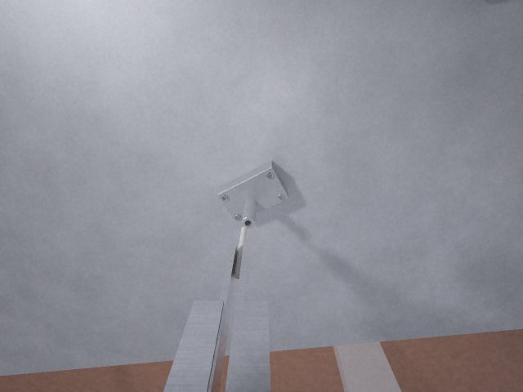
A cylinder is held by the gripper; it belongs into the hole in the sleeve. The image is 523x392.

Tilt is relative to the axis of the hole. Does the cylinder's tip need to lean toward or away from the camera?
It needs to lean toward the camera.
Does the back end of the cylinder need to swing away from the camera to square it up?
Yes
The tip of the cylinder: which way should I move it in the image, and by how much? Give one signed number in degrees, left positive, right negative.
-2°
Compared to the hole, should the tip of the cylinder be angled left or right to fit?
Right.
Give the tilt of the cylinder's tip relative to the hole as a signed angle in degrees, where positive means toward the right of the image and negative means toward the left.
-2°
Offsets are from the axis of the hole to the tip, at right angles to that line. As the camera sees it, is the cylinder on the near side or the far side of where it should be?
the far side
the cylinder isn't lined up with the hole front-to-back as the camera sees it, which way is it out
back, away from the camera
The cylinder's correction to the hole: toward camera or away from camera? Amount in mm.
Toward camera, 5.6 mm.
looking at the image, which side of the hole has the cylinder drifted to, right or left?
left
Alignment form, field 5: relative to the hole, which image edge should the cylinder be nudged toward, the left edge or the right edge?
Right edge
